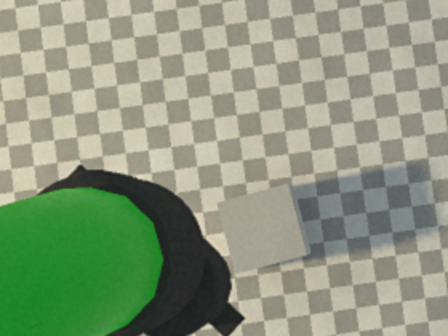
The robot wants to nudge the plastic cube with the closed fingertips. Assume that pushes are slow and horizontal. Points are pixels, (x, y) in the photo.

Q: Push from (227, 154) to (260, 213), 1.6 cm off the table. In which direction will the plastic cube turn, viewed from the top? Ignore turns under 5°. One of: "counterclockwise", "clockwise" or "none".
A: none
